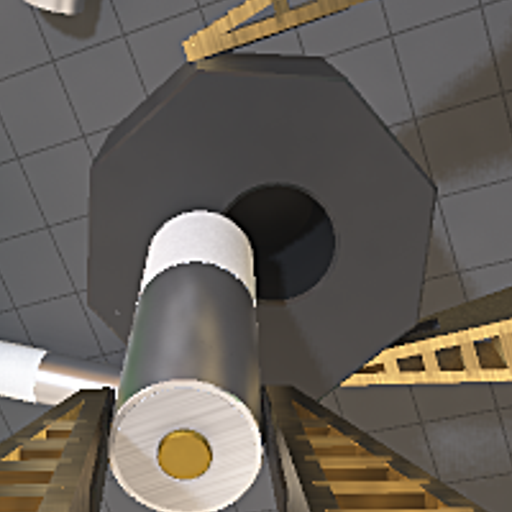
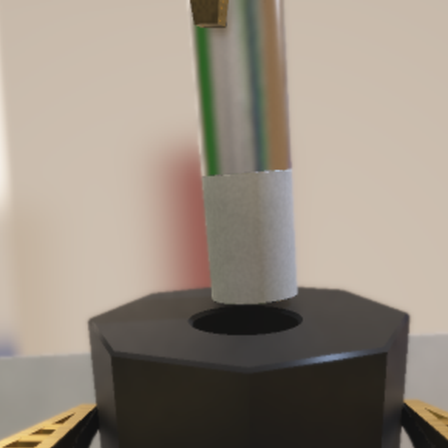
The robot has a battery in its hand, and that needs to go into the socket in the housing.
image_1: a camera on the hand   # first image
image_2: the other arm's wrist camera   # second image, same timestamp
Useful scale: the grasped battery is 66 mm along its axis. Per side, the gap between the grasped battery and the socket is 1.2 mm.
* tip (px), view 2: (254, 297)

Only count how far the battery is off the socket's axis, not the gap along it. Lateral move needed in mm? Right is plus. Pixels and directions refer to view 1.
13.4 mm
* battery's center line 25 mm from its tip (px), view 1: (195, 317)
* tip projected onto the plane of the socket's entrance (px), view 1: (200, 258)
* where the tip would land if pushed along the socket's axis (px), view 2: (254, 303)

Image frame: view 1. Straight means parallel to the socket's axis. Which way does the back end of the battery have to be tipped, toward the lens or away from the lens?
Toward the lens

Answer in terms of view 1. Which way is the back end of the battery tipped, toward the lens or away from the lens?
Away from the lens
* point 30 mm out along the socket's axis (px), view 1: (289, 299)
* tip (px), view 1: (200, 261)
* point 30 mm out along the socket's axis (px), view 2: (242, 156)
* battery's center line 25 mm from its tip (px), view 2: (246, 175)
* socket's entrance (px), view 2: (245, 319)

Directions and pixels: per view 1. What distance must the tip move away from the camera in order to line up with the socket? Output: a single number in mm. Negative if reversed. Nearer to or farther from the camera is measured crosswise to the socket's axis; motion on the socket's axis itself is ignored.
-0.8

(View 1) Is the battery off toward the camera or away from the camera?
away from the camera
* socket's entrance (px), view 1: (276, 245)

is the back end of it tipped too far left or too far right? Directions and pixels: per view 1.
left

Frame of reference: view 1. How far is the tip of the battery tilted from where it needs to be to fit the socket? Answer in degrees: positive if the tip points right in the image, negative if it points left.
+1.8°
